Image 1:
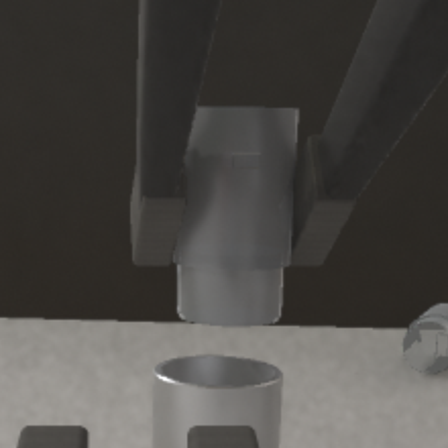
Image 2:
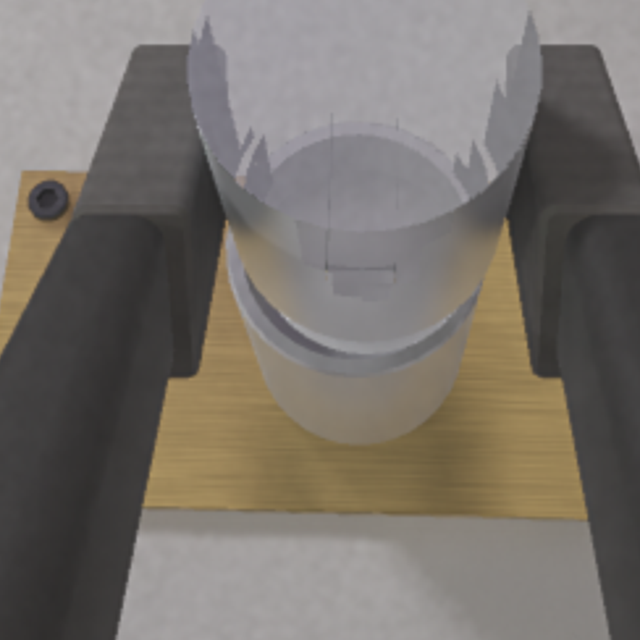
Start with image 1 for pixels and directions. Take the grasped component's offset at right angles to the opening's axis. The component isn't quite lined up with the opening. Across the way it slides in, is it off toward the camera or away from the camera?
toward

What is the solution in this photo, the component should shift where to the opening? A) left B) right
A

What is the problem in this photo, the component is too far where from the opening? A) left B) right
B
